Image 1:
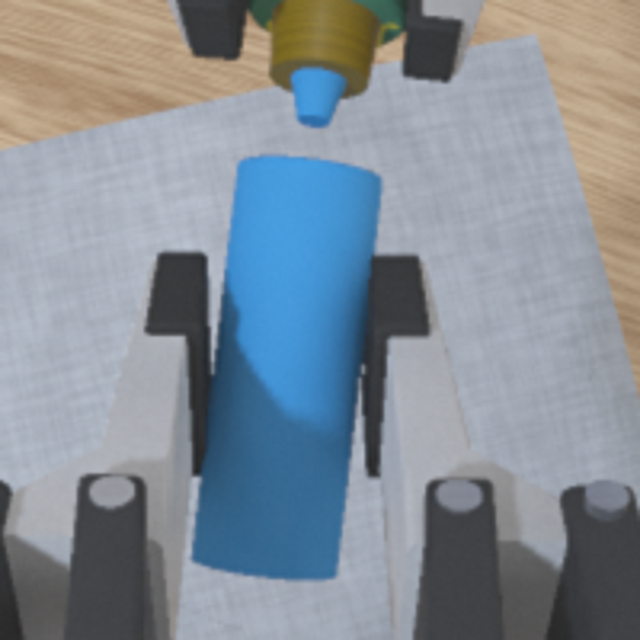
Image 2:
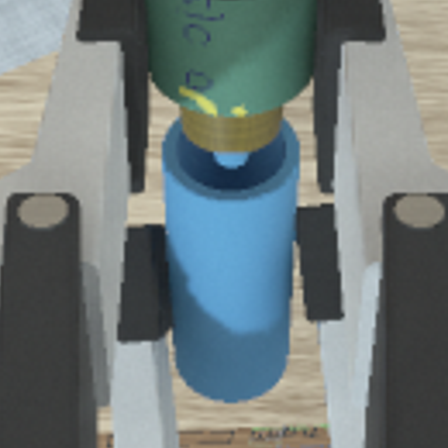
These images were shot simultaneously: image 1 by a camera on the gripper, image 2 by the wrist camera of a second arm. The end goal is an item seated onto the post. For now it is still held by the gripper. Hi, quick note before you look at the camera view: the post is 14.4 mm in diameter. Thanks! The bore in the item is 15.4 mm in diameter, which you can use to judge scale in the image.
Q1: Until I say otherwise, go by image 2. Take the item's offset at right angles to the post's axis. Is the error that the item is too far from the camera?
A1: Yes
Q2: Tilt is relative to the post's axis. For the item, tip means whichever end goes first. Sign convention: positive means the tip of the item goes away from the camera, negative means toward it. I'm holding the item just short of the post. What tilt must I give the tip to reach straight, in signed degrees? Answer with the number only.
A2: 9
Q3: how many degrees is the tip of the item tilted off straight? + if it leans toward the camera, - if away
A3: +9°
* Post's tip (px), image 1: [313, 121]
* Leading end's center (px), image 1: [310, 170]
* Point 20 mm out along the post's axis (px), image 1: [294, 272]
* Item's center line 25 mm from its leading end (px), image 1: [288, 359]
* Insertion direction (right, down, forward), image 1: [0.13, -0.98, 0.18]
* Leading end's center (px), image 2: [231, 148]
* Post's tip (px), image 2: [231, 156]
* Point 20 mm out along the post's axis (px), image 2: [231, 264]
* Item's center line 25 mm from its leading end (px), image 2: [231, 256]
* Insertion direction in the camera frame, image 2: [0.00, -0.80, -0.60]
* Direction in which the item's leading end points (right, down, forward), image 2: [0.00, -0.70, -0.72]
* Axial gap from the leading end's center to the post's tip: 4 mm
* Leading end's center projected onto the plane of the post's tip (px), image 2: [231, 124]
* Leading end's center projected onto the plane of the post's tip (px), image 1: [314, 140]
